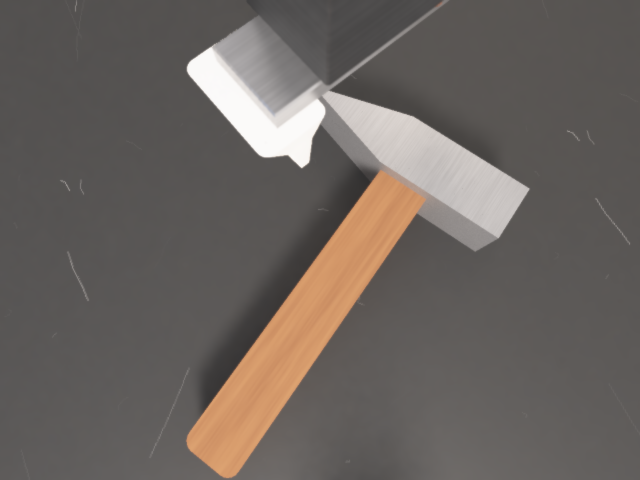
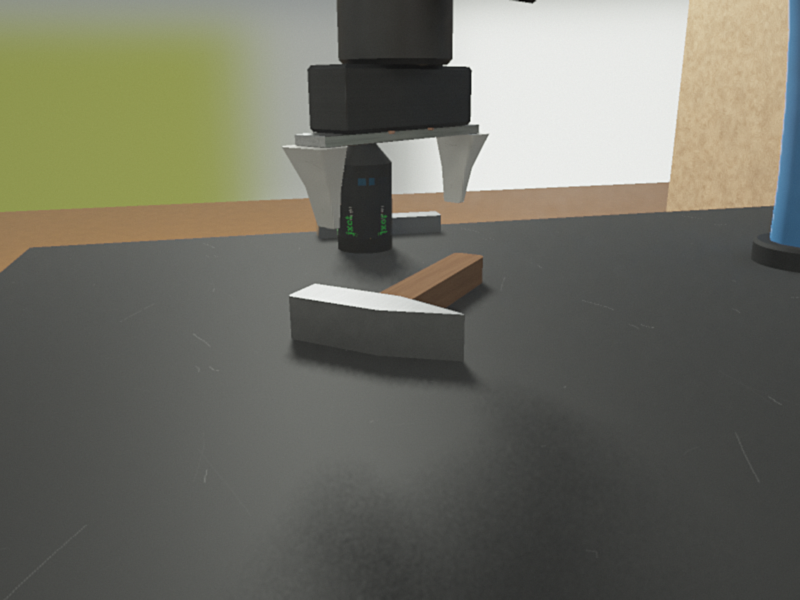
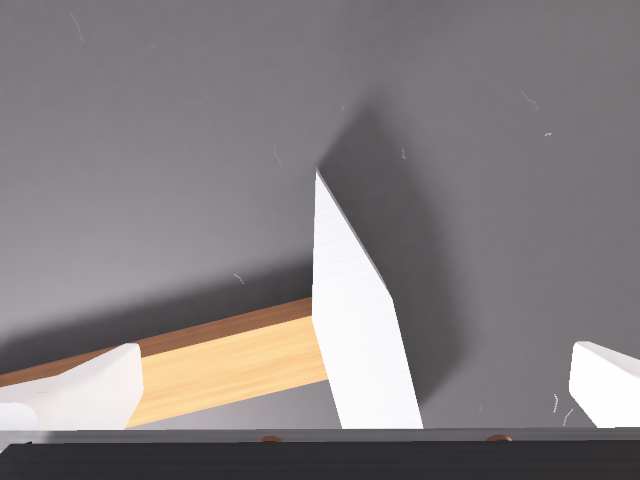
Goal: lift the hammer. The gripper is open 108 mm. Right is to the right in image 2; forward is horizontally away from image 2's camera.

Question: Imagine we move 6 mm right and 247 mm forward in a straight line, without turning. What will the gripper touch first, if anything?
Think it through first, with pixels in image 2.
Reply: Path of the gripper's tip: [396, 213] to [404, 166]
Height above the table: 88 mm to 88 mm
Nothing is in the way.
Answer: Nothing
